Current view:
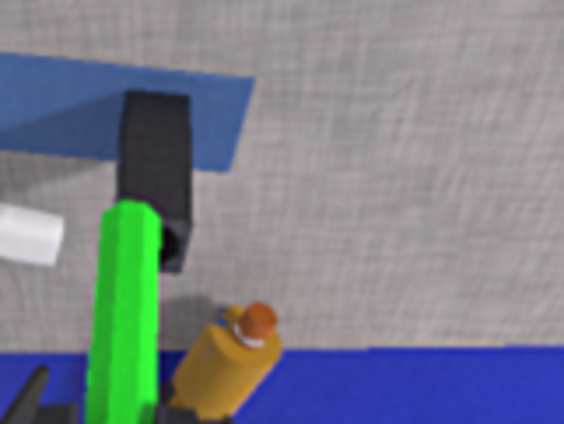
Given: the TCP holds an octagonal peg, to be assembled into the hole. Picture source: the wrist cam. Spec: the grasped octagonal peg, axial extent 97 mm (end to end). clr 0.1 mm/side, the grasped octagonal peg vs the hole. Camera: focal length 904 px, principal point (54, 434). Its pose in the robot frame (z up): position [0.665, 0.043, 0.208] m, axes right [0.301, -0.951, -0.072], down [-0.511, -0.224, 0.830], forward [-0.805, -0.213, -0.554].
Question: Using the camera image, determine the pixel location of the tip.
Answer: (129, 224)
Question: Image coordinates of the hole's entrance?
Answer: (151, 246)
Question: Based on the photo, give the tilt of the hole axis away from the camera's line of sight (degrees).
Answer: 44°
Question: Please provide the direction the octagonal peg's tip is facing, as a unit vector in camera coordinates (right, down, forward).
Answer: [0.08, -0.80, 0.60]
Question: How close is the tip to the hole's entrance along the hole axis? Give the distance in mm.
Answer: 2.3 mm
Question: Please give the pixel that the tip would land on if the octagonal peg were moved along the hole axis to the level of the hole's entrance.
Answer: (129, 218)
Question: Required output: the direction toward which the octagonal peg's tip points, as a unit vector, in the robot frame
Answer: [-0.05, -0.03, -1.00]
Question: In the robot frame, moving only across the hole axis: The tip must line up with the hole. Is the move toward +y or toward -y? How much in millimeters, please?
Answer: -y, 8.1 mm
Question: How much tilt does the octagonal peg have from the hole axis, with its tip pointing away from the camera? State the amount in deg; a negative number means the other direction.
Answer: 3
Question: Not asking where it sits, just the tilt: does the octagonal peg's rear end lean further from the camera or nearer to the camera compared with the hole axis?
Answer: Nearer
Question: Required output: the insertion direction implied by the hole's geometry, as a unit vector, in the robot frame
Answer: [0.00, 0.00, -1.00]
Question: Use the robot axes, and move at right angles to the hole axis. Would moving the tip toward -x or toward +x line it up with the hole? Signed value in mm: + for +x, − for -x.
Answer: -6.4
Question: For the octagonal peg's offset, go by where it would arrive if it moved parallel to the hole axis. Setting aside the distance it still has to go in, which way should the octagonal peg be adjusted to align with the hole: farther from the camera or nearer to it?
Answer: Farther
